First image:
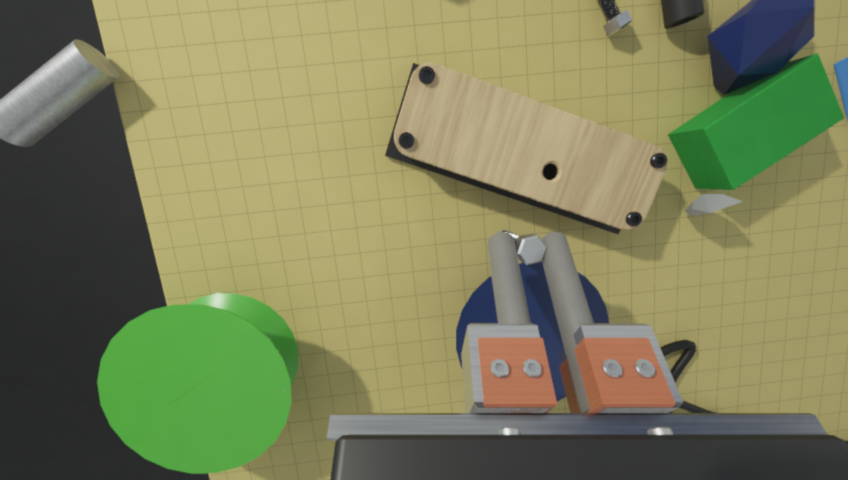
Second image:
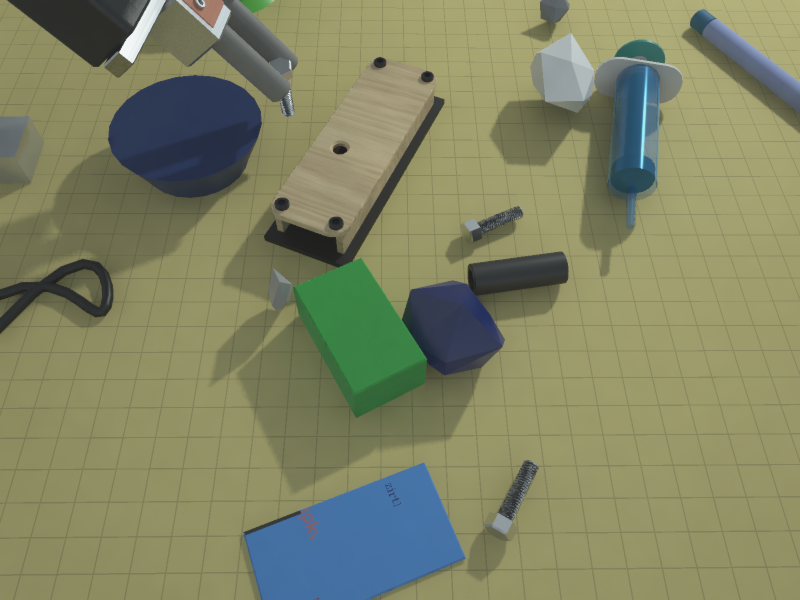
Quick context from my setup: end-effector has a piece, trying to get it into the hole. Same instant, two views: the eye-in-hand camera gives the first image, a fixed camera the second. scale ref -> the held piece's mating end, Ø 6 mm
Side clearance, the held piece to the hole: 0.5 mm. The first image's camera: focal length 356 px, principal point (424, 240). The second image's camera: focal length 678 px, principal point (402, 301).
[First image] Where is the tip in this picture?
(504, 237)

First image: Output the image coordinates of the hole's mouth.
(551, 171)

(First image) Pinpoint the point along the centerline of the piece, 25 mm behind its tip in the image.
(529, 248)

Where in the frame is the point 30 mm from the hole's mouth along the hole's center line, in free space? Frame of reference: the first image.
(589, 170)

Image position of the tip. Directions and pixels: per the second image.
(288, 112)

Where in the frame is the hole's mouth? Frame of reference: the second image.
(339, 147)

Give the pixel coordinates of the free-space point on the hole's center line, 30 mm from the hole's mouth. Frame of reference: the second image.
(335, 94)

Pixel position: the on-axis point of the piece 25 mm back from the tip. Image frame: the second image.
(280, 70)

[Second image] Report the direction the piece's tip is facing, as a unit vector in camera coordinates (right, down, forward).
[-0.02, 0.47, 0.88]

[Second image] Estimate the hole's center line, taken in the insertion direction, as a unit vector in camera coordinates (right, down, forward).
[-0.02, 0.54, 0.84]

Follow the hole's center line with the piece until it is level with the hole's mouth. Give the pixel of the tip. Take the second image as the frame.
(288, 114)

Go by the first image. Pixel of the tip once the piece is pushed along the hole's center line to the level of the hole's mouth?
(503, 236)

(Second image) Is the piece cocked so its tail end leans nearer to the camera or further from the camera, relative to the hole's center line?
nearer

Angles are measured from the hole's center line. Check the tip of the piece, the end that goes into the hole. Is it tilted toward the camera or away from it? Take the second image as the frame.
Away from it

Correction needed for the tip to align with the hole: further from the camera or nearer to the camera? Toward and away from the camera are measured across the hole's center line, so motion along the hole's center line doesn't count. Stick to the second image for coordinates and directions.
nearer

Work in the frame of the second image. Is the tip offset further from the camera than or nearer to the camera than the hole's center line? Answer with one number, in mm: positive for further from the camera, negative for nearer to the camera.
24.6

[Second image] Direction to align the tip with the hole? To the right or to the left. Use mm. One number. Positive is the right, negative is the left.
21.3

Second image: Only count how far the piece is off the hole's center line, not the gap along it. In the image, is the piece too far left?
Yes

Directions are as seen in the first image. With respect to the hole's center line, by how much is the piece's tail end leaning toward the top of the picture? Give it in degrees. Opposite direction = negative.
1

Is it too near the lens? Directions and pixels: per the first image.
Yes

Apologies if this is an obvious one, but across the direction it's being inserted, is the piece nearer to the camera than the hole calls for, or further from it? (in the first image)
nearer
